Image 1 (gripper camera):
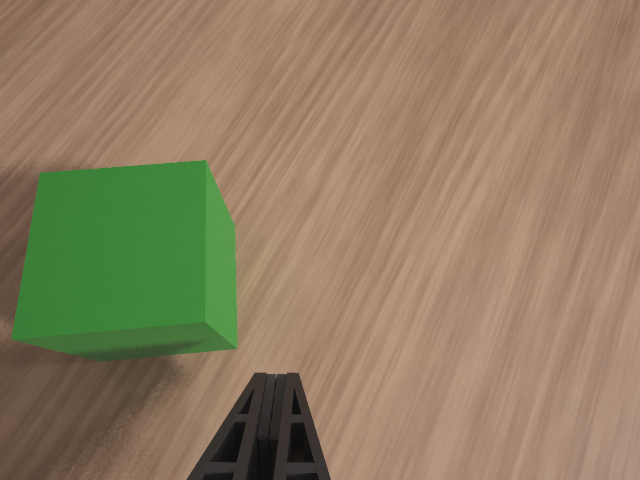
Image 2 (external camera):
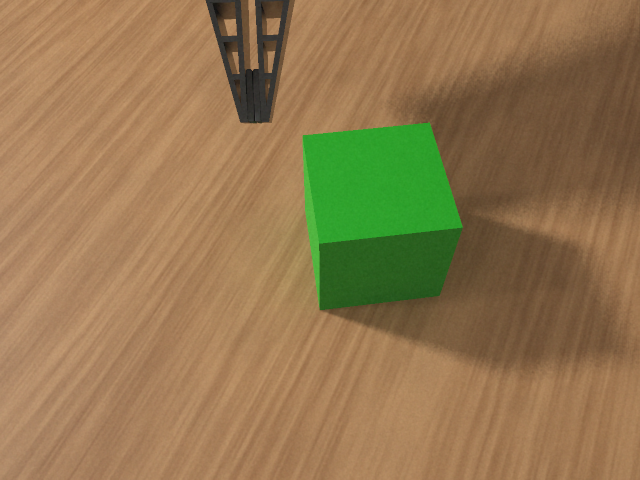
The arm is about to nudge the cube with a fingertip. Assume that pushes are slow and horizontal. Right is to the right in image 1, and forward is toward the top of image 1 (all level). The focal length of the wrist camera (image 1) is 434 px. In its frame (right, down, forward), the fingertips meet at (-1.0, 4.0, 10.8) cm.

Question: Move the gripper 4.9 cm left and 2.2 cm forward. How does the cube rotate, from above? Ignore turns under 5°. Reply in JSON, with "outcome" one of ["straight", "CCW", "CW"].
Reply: {"outcome": "CW"}

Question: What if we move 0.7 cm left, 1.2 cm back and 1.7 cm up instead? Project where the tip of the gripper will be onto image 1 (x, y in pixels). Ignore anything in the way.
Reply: (233, 458)

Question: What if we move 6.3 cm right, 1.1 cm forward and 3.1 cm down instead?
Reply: (481, 367)

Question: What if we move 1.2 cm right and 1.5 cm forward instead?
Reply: (326, 339)

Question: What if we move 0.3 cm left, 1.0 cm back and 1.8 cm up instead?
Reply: (254, 451)
